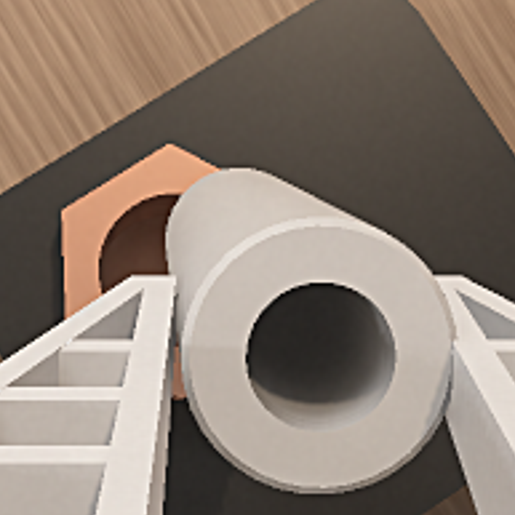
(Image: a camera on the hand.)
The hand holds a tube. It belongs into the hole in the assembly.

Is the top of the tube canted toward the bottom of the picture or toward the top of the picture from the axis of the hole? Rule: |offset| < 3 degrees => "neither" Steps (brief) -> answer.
Tip at (239, 241)
50 mm back along its center line: (261, 273)
If it were straight, that would be at (277, 190)
The difference has a component of 81.1 px toward the bottom of the picture
At about 8.0 px/mm, that's 81.1 / 8.0 = 10.1 mm
Its top leans asin(10.1 / 50) = 12° that way, so its tip points toward the top of the picture
Final answer: down

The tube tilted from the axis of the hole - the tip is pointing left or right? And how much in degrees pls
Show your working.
Tip at (239, 241)
50 mm back along its center line: (261, 273)
If it were straight, that would be at (277, 190)
The difference has a component of 15.1 px left
At about 8.02 px/mm, that's 15.1 / 8.02 = 1.9 mm
Its top leans asin(1.9 / 50) = 2° that way, so its tip points right
Final answer: right, 2 degrees

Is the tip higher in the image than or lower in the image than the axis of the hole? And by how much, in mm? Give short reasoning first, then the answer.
Tip at (239, 241), hole at (175, 269)
Gap along the axis ≈ 12.7 mm
Pushed straight in, it lands at (231, 251)
Its miss has a component of 18.5 px toward the top of the picture
Scale that way ≈ 6.17 px/mm
Offset = 18.5 / 6.17 = 3.0 mm
Final answer: higher, 3.0 mm
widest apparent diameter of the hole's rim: 154 px
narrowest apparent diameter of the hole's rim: 152 px
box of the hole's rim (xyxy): [98, 193, 252, 346]
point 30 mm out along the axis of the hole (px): (187, 246)
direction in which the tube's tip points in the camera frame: [-0.04, -0.04, 1.00]
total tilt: 12 degrees
